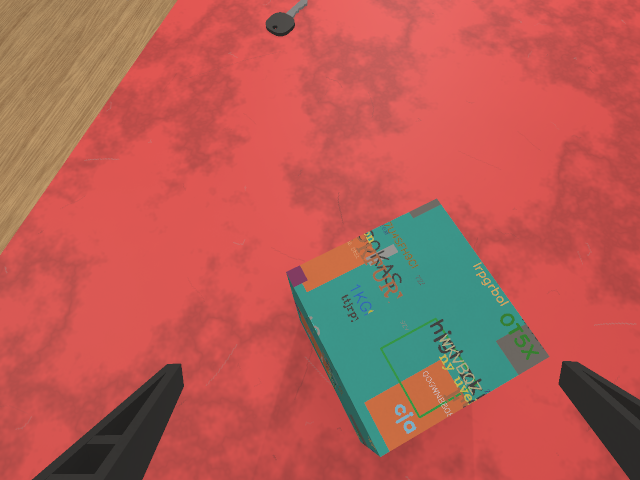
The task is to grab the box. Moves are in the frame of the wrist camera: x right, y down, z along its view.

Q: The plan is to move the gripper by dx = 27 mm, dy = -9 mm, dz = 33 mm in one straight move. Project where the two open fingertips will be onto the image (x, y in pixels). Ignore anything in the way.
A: (303, 312) and (585, 310)

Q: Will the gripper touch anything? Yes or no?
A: No
